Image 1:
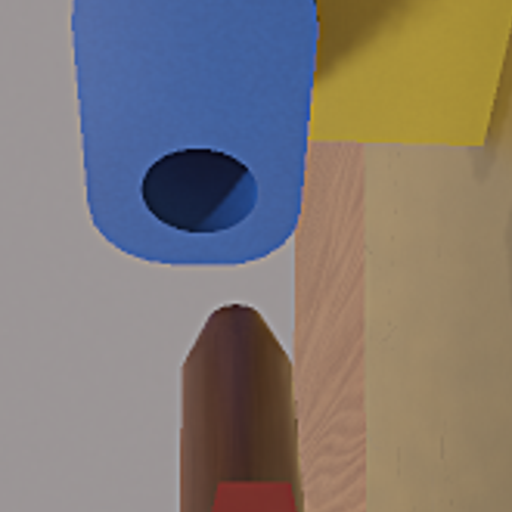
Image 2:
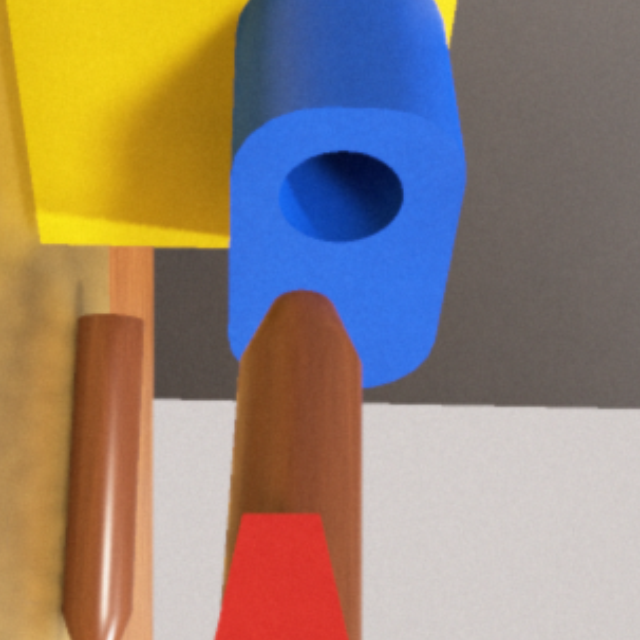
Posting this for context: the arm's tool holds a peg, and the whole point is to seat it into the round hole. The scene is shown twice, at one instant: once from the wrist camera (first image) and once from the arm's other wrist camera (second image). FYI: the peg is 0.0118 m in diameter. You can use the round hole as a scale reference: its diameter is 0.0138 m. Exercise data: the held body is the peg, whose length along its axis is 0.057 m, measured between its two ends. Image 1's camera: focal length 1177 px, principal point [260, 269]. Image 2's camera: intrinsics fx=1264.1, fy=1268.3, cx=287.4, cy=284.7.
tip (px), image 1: [235, 325]
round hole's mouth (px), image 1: [199, 192]
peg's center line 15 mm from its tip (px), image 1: [239, 433]
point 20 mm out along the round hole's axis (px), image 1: [192, 321]
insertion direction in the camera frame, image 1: [0.00, -0.73, 0.68]
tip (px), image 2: [303, 310]
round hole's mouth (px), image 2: [341, 198]
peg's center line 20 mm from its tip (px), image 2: [296, 488]
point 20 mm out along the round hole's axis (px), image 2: [348, 336]
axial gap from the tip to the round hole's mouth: 1.86 cm
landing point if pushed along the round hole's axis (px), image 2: [300, 182]
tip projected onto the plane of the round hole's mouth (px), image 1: [238, 206]
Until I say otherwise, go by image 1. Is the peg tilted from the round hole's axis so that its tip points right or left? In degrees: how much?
left, 2°
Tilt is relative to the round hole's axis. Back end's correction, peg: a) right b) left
b
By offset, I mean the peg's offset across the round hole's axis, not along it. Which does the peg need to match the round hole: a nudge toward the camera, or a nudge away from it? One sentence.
It needs a nudge toward the camera.
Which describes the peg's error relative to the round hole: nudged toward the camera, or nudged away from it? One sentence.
It's nudged away from the camera.
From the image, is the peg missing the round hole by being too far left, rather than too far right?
No
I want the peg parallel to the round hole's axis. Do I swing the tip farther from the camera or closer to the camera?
closer
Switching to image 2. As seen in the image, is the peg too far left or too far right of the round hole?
Too far left
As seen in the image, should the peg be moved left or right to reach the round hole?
Right
